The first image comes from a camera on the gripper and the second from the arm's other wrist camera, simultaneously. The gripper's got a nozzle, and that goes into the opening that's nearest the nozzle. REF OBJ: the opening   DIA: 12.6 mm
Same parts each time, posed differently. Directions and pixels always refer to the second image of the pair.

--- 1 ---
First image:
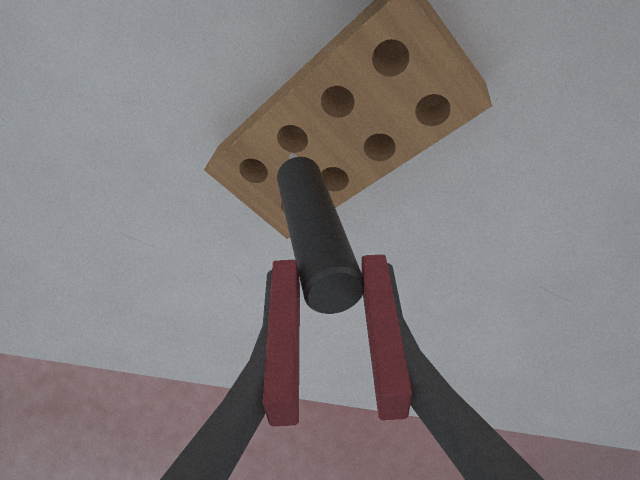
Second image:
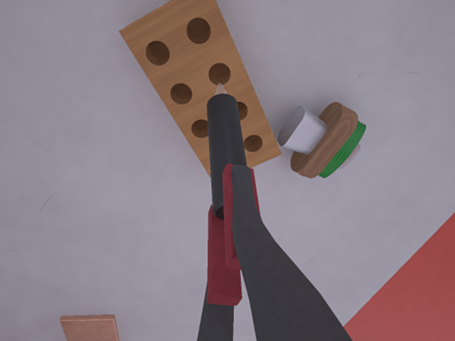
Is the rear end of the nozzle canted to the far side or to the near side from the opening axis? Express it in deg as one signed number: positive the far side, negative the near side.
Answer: 20
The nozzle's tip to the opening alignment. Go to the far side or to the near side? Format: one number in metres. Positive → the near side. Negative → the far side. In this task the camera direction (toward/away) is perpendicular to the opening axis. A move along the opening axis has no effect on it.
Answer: 0.0021
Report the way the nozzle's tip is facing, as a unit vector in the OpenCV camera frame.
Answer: [-0.08, -0.80, 0.60]
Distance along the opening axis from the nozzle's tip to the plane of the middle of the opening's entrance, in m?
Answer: 0.0120 m

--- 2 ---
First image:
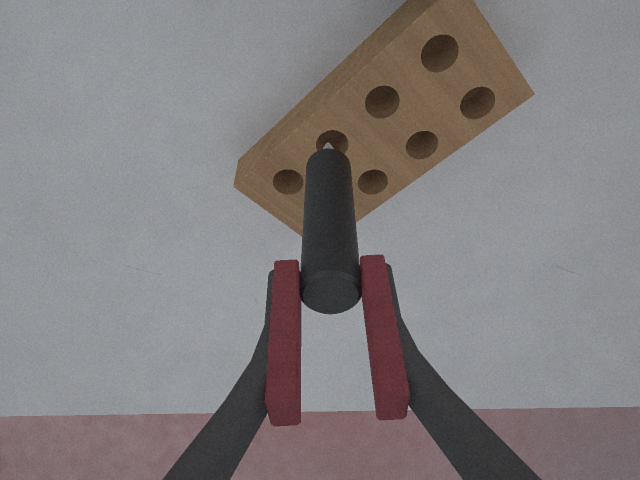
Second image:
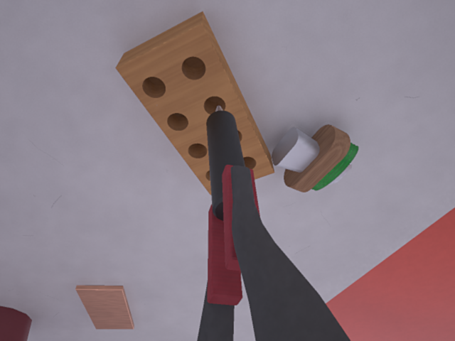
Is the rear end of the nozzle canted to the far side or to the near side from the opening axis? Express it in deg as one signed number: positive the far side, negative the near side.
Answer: -1
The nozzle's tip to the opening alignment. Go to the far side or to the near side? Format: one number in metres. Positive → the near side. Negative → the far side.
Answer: -0.0010
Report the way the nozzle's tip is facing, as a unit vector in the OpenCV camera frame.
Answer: [-0.09, -0.66, 0.74]
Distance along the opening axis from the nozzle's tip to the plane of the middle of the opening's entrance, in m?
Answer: 0.0030 m
